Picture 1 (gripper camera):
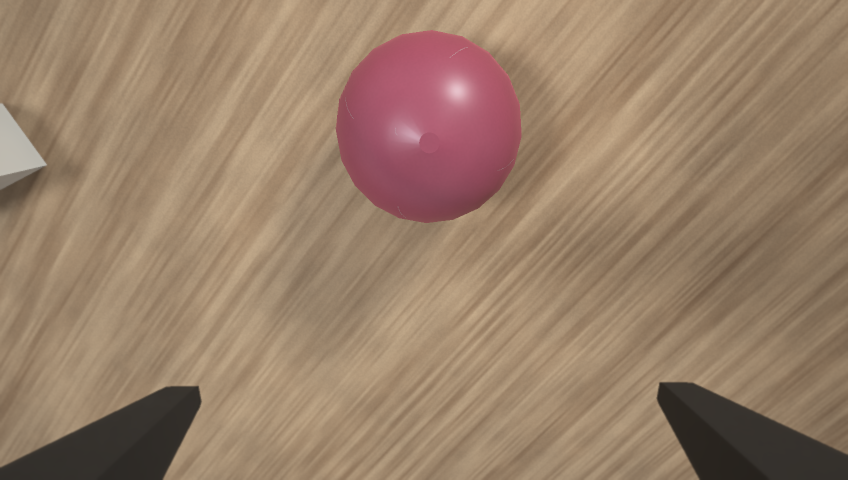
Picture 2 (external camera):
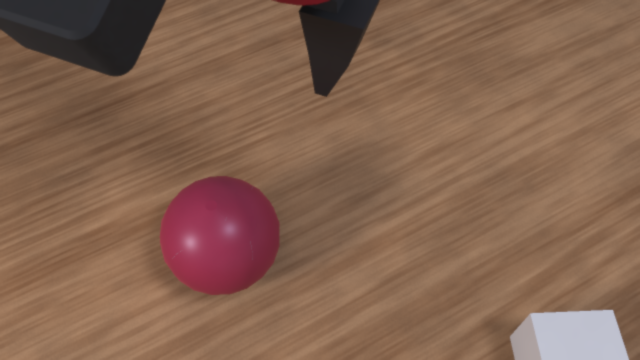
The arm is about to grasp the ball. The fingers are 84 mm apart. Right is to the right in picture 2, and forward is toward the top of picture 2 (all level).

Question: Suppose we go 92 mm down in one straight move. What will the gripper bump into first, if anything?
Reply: Nothing
